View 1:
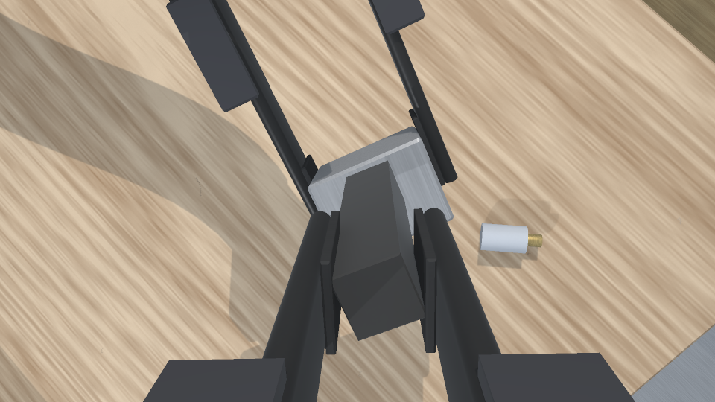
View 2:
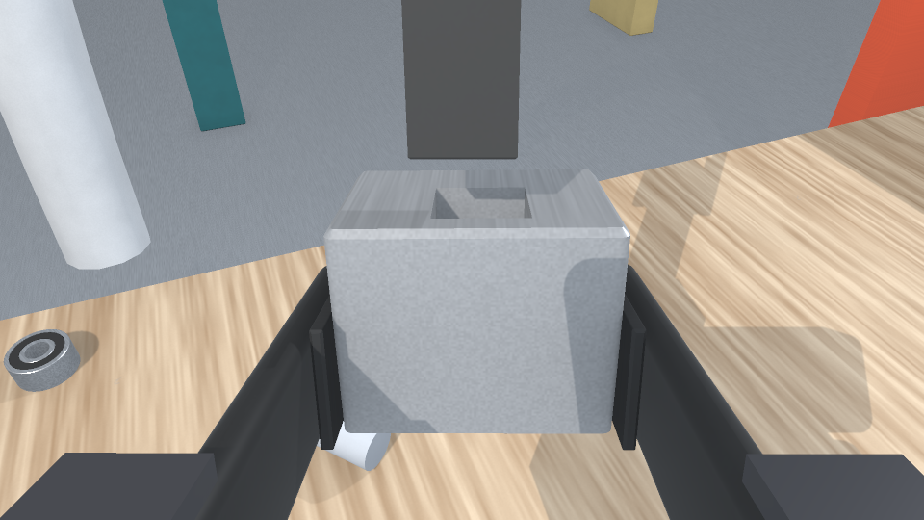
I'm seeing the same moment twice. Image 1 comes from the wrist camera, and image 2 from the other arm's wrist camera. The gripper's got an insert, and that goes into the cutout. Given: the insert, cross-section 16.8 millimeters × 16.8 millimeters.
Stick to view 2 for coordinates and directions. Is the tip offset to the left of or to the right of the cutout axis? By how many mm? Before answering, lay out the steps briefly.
Tip at (464, 149), cutout at (480, 201)
Gap along the axis ≈ 10.9 mm
Pushed straight in, it lands at (465, 212)
Its miss has a component of 15.4 px to the left
Scale that way ≈ 5.68 px/mm
Offset = 15.4 / 5.68 = 2.7 mm
Answer: left, 2.7 mm

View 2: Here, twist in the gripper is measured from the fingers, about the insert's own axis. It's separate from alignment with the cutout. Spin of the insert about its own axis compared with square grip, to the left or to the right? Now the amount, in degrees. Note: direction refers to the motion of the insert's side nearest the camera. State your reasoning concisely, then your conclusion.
Across its tip, its midline runs from (414, 149) to (515, 149)
Square in the fingers, that would run from (419, 146) to (512, 152)
So it's rolled about 21° to the right
Answer: right, 21 degrees

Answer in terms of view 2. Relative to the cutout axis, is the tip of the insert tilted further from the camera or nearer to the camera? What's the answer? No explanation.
nearer

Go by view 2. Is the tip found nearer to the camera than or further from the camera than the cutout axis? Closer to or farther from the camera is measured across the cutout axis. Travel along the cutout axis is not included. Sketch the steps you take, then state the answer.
View 2: tip at (464, 149), cutout at (480, 201)
View 1: tip at (375, 188), cutout at (375, 196)
Let g be the gap along the axis, d the offset away from view 2's camera, and s the offset to the right in view 2
s ≈ -2.7 mm
In view 2 it looks 8.6 mm out along the axis: 0.95 g + 0.32 d = 8.6
In view 1 it looks -2.9 mm out along the axis: 0.26 g + 0.86 d + 0.43 s = -2.9
Solving: g = 10.8 mm, d = -5.3 mm
Answer: nearer

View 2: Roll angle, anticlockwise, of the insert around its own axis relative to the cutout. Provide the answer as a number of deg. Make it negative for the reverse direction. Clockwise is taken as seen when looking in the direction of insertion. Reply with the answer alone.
-1

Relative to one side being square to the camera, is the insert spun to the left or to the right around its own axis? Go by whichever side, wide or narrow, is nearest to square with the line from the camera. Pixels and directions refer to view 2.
left

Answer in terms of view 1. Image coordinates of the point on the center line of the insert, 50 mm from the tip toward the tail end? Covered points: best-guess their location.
(376, 240)

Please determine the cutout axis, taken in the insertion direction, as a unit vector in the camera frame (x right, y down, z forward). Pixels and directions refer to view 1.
[0.05, -0.27, 0.96]

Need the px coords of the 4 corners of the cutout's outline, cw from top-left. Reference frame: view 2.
(436, 188), (524, 187), (532, 217), (430, 218)

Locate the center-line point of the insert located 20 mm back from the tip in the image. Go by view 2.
(463, 20)

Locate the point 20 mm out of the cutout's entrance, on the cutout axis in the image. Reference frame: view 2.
(480, 88)

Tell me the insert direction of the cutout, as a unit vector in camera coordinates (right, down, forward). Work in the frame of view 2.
[0.01, 0.91, 0.40]

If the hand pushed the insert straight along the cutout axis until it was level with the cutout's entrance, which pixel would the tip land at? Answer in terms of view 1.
(375, 181)
